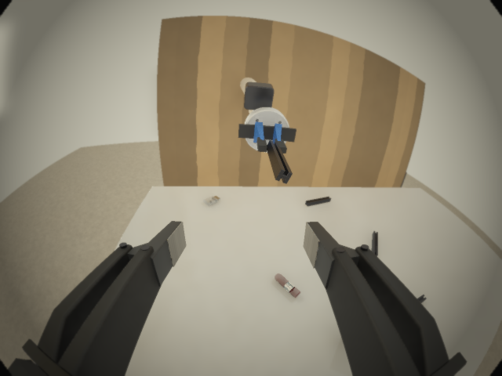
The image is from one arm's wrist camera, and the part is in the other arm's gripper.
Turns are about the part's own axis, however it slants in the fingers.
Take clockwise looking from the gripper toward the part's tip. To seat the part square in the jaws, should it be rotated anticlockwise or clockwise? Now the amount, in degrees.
clockwise, 18.6 deg
